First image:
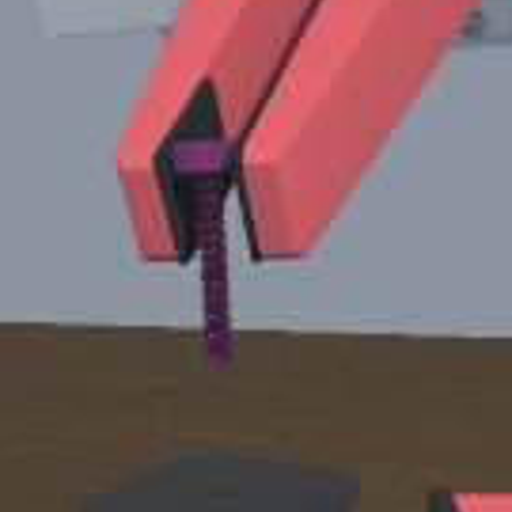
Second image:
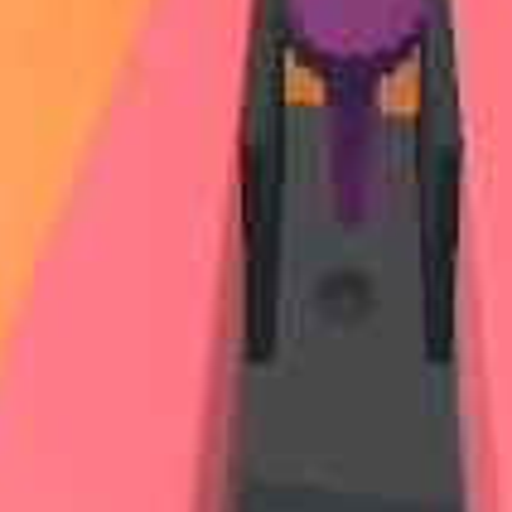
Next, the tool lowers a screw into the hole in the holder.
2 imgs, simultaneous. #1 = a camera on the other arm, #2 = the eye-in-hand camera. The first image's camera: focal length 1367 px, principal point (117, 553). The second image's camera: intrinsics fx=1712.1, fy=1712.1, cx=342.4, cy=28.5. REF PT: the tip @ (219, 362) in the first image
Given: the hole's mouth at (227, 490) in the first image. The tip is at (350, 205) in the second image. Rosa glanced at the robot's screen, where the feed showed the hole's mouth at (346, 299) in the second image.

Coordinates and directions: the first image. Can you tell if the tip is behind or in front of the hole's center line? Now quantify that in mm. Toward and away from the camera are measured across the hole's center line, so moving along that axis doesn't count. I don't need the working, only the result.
0.4 mm behind
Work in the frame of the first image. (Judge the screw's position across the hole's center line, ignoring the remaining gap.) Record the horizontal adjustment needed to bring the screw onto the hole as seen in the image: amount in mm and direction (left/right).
1.0 mm right
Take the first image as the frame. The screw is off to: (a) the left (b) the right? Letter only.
a
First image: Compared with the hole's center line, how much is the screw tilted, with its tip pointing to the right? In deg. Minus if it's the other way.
2
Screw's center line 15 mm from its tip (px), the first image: (213, 252)
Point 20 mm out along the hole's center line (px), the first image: (226, 350)
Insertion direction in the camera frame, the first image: [0.04, 0.94, 0.33]
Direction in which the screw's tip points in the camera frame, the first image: [0.08, 0.94, 0.33]
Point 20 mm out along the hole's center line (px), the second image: (336, 194)
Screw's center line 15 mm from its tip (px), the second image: (351, 107)
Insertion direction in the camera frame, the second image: [0.04, 0.53, 0.84]
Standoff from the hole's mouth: 18.3 mm
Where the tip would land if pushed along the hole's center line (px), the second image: (358, 299)
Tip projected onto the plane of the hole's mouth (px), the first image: (220, 489)
